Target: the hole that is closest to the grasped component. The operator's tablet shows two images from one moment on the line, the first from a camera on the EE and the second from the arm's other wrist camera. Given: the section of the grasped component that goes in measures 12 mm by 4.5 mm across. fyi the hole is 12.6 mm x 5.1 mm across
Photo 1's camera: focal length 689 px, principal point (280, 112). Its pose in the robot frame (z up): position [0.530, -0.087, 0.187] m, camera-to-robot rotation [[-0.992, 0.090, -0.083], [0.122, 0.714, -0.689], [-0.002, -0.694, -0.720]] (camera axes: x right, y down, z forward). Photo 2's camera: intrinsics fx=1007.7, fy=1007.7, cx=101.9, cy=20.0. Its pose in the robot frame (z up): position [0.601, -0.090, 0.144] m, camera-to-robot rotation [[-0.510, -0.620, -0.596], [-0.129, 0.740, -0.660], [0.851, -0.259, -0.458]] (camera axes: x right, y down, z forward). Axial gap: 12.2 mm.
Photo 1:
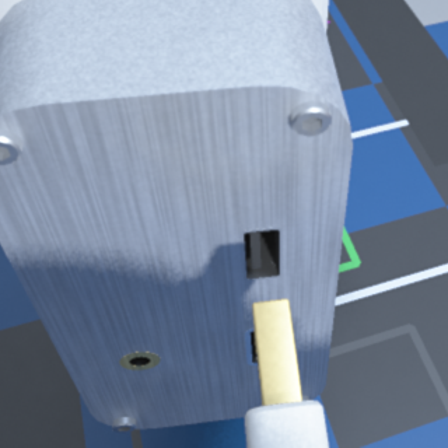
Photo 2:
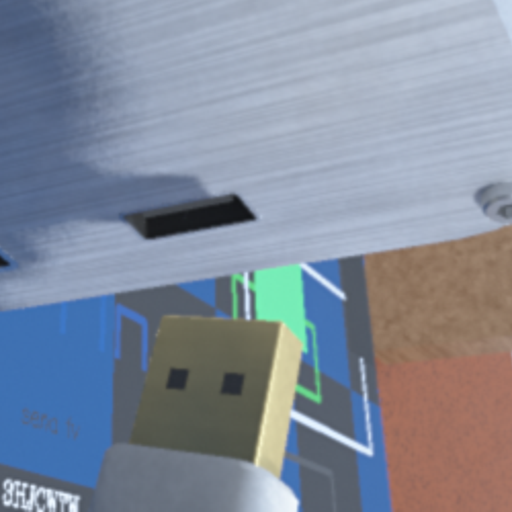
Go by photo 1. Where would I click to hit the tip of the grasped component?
(270, 315)
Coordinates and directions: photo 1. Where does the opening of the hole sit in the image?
(262, 255)
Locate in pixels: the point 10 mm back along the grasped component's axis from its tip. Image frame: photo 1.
(280, 397)
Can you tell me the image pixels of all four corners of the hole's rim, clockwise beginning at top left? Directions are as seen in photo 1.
(243, 232), (279, 228), (280, 275), (246, 279)
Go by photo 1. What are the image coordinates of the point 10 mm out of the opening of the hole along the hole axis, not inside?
(270, 318)
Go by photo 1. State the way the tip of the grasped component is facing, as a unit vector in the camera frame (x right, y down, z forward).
[-0.13, -0.83, 0.55]
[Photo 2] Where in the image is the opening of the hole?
(189, 217)
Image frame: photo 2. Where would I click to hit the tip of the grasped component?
(231, 327)
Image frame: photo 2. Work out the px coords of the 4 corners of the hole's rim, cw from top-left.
(120, 215), (236, 192), (259, 219), (145, 240)
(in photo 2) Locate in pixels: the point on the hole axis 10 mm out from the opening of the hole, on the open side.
(181, 312)
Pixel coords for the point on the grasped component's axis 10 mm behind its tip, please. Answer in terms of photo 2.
(205, 443)
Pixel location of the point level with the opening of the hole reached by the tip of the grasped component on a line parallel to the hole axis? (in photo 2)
(236, 207)
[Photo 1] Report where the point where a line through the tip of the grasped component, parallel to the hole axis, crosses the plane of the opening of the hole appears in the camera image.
(260, 235)
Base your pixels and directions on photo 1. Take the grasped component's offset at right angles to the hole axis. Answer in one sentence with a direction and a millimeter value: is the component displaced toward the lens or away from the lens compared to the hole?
It is displaced 5.2 mm toward the lens.
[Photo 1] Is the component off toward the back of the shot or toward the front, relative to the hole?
Toward the front
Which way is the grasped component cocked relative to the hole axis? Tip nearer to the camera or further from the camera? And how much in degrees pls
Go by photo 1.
10° nearer
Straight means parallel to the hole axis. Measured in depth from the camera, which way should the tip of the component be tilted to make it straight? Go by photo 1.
Away from the camera
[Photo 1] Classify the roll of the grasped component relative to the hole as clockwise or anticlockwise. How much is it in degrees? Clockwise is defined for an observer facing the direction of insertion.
1° anticlockwise
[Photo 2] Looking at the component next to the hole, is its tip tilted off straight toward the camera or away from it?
Its tip is tilted off toward the camera.
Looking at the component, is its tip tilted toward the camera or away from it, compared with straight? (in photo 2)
toward
